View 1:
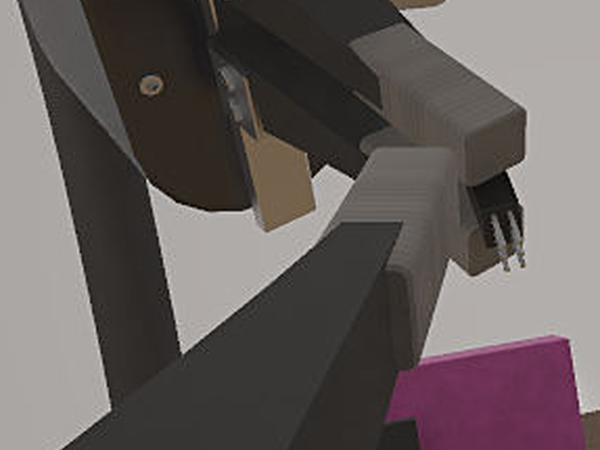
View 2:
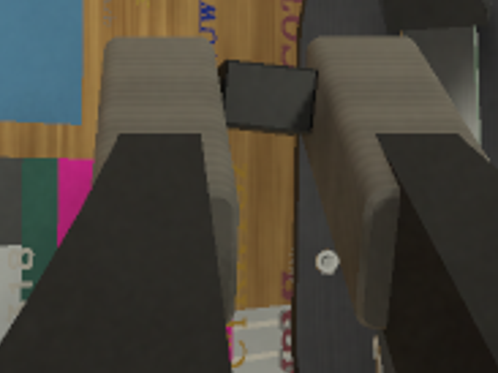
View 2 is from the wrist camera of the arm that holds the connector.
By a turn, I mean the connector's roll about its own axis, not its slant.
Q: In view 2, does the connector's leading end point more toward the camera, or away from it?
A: away
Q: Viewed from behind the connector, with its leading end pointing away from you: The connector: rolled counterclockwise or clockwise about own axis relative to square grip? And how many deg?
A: clockwise, 6.4 degrees
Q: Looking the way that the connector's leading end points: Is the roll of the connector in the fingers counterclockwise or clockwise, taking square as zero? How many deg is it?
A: clockwise, 6.4 degrees
